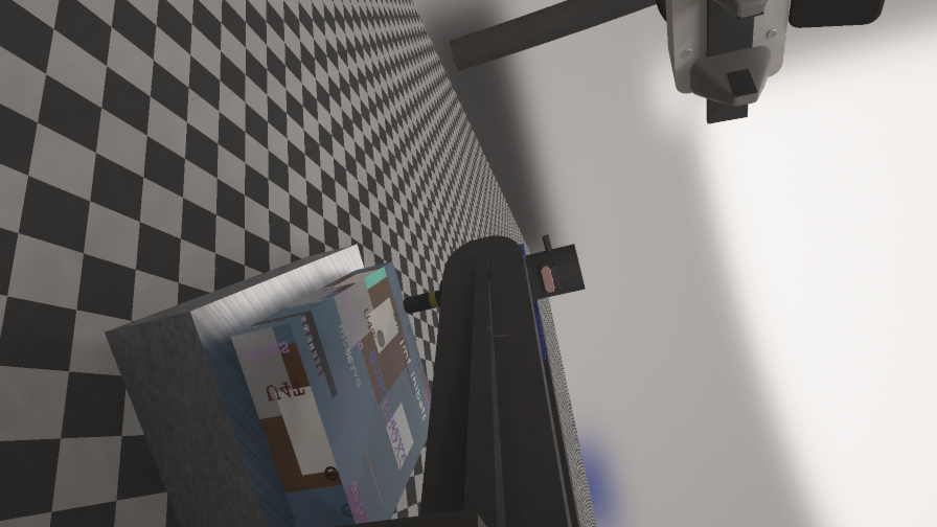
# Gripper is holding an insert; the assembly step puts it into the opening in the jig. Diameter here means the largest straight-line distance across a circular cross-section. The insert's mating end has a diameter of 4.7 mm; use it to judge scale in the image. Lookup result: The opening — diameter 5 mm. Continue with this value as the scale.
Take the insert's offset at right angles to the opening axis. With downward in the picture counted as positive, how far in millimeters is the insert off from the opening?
-7 mm
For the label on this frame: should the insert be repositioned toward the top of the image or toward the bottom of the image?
Bottom
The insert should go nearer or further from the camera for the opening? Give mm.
Nearer, 4 mm.
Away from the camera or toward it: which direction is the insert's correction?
Toward the camera.
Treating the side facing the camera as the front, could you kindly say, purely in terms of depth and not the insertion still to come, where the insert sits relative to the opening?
Behind it
